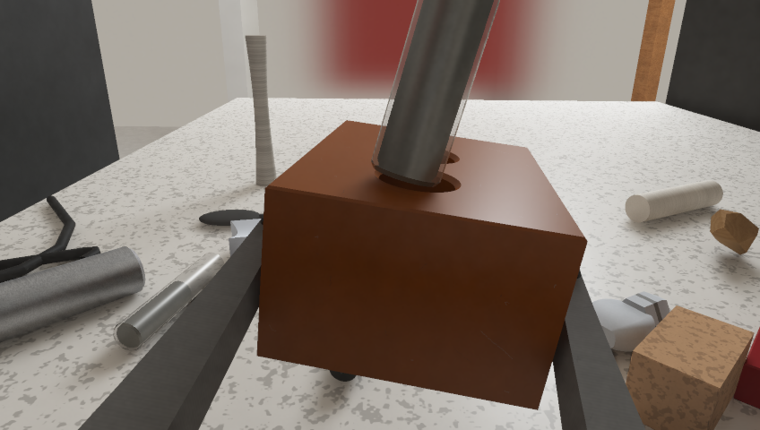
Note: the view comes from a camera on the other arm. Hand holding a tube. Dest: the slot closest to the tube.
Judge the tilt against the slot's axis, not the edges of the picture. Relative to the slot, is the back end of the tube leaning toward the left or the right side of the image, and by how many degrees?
Toward the right side, 8 degrees

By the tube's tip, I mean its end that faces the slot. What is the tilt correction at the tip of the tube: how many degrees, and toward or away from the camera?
6° away from the camera

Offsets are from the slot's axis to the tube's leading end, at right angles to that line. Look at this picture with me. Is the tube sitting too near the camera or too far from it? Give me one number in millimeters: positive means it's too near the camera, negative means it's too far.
+4.1 mm

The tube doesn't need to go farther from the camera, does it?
Yes, it does.

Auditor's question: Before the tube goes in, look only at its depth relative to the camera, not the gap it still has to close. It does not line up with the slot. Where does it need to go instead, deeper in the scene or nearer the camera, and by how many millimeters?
Deeper in the scene, 4.1 mm

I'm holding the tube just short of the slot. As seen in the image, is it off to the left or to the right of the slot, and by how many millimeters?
To the left, 2.6 mm

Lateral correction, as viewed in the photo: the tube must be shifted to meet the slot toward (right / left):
Right
